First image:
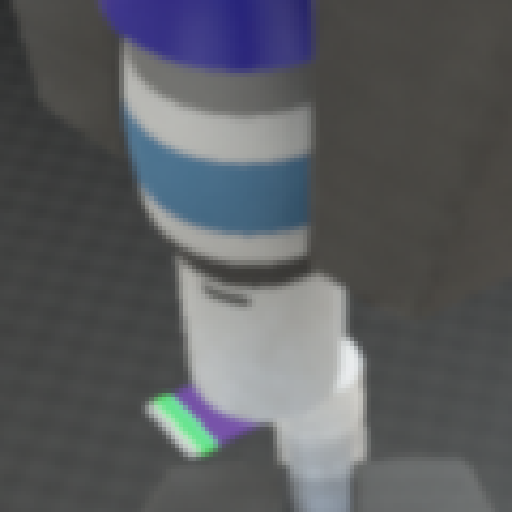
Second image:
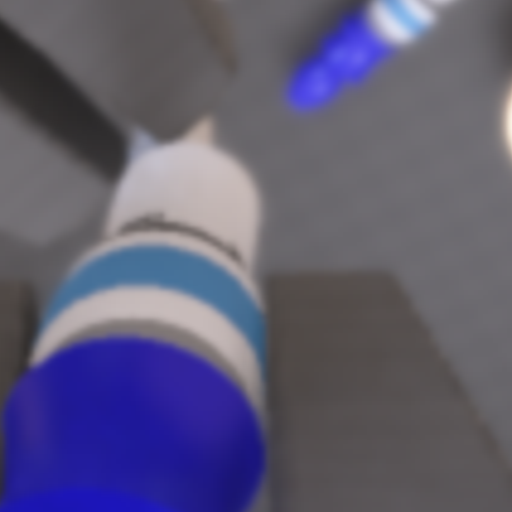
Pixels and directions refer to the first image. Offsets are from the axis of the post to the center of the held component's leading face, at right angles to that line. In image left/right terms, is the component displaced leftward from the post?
Yes
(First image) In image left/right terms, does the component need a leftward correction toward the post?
No
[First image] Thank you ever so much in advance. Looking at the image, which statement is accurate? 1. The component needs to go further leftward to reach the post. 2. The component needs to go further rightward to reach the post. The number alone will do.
2
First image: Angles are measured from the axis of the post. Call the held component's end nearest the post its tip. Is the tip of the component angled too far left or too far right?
Too far left
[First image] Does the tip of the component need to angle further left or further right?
Further right
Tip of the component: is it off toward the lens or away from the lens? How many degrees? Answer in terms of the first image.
Away from the lens, 4°
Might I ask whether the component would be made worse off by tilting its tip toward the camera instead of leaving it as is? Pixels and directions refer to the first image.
No
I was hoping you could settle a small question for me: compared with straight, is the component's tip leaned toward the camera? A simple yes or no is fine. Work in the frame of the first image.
No
